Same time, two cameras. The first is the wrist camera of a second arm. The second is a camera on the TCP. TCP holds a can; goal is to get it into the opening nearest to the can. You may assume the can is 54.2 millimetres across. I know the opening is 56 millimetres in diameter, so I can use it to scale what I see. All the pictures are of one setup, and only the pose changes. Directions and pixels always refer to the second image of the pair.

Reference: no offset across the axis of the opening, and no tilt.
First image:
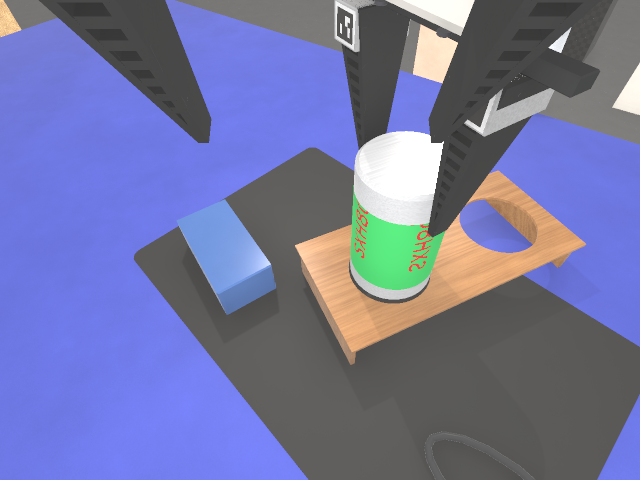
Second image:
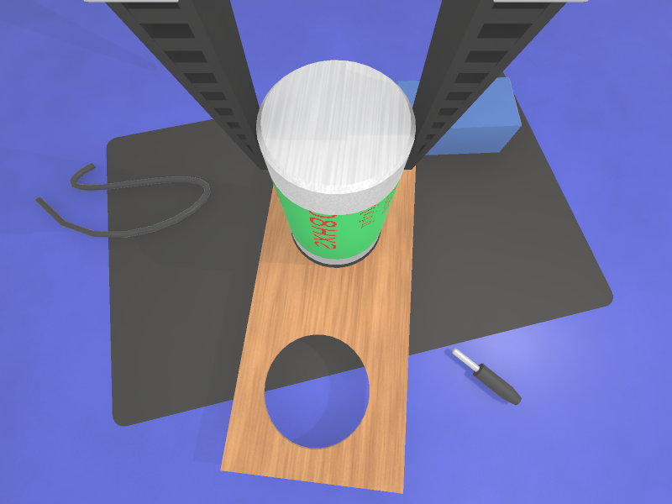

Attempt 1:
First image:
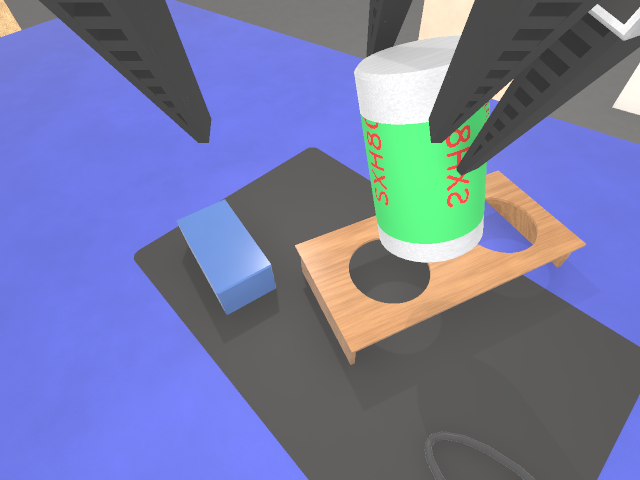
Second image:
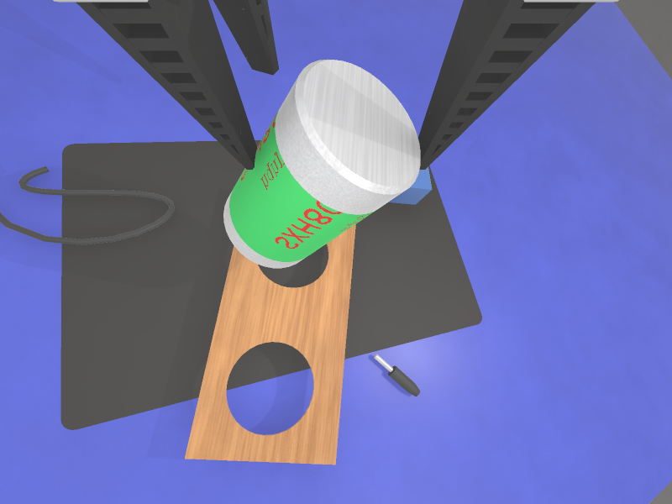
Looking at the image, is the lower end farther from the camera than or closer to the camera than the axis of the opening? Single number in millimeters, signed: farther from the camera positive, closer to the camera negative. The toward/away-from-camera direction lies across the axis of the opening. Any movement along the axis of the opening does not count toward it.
-9
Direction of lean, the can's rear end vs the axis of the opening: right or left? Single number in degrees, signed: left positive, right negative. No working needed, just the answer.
-16
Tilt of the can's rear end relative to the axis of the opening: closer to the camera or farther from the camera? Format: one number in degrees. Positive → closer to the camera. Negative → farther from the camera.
-6
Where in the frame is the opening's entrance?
(293, 251)

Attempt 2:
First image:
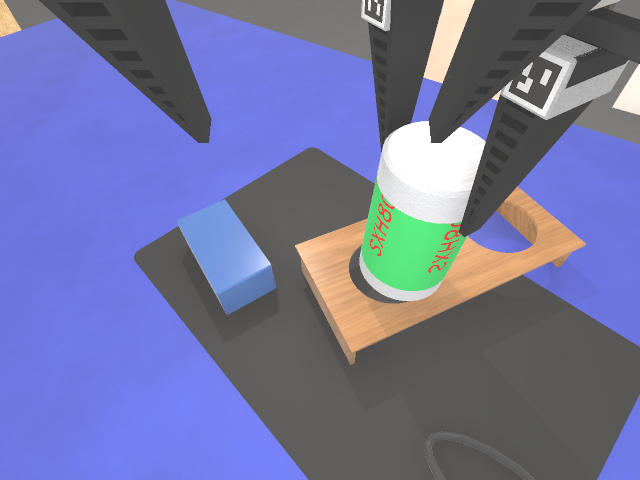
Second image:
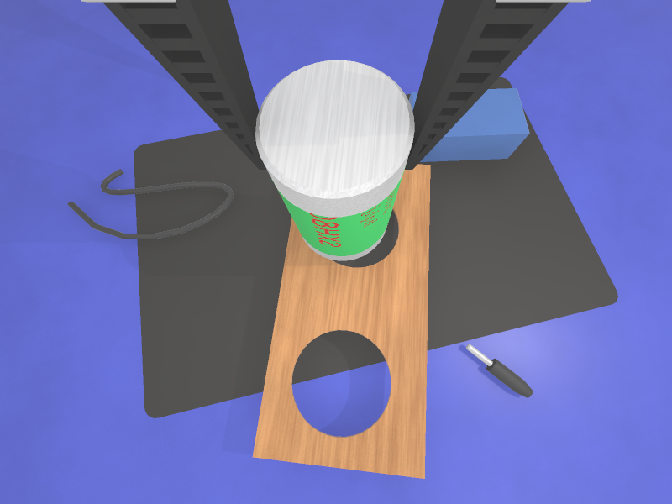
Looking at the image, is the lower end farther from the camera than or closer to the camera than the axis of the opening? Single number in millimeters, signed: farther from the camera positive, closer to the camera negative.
-1
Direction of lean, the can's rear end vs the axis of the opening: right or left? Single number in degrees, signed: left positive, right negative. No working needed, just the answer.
+3
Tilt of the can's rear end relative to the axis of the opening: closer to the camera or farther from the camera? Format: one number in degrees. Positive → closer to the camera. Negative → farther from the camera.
+4
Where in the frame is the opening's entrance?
(356, 226)
